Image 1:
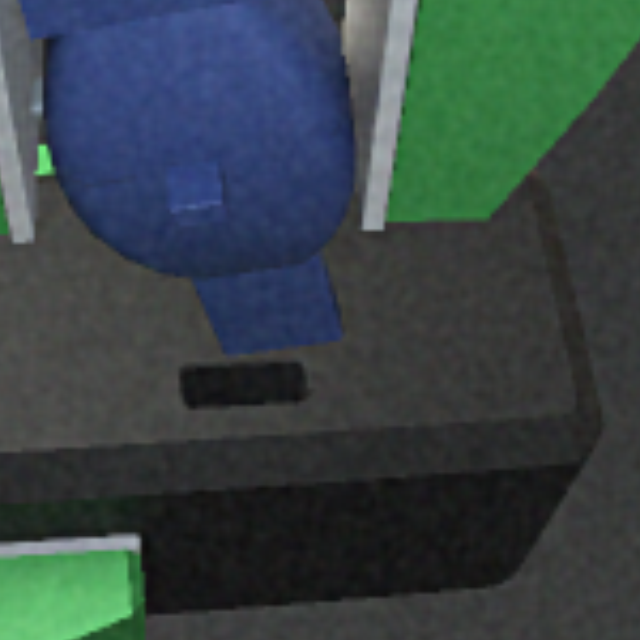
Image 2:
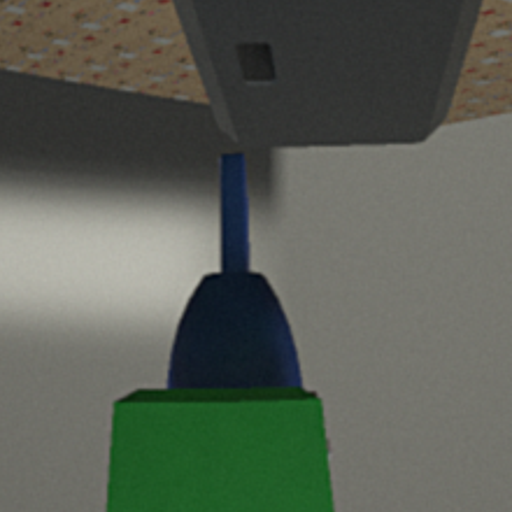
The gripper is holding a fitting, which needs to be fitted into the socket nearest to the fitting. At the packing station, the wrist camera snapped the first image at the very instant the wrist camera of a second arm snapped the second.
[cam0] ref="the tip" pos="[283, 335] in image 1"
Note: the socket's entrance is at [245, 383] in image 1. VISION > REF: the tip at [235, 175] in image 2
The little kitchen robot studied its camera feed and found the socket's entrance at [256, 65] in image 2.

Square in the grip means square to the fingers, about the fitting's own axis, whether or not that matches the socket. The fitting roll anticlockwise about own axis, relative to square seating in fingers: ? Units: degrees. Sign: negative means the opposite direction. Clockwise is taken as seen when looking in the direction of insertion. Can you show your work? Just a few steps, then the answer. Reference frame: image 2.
Across its tip, its midline runs from [223, 175] to [246, 175]
Square in the fingers, that would run from [223, 175] to [246, 175]
So it's rolled about 0°
Answer: 0

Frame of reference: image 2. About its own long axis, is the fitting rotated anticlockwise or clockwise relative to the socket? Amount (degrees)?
3° clockwise

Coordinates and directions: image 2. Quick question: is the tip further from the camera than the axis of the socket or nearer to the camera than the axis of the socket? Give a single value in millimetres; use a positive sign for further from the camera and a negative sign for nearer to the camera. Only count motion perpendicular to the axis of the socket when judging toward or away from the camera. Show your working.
Image 2: tip at [235, 175], socket at [256, 65]
Image 1: tip at [283, 335], socket at [245, 383]
Let g be the gap along the axis, d the offset away from image 2's camera, and s the offset to the right in image 2
s ≈ -1.6 mm
In image 2 it looks 8.9 mm out along the axis: 0.91 g + 0.42 d + 0.01 s = 8.9
In image 1 it looks 1.7 mm across the axis (right is positive): 0.99 d - 0.11 s = 1.7
Solving: g = 9.1 mm, d = 1.5 mm
Answer: 1.5

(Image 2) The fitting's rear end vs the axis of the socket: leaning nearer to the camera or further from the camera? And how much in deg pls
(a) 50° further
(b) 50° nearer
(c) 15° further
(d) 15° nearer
d
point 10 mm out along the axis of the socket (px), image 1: [256, 301]
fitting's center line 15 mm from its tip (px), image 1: [226, 181]
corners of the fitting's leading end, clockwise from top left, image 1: [223, 329], [341, 312], [344, 341], [224, 357]
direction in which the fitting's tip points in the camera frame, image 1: [0.15, 0.47, 0.87]
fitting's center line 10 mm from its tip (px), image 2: [236, 288]
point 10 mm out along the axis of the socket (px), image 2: [255, 181]
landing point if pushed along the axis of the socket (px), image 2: [236, 72]
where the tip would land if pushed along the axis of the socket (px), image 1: [270, 407]

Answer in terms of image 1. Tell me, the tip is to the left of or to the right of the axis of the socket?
right

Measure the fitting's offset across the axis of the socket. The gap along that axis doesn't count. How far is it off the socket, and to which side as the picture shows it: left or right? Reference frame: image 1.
1.8 mm to the right
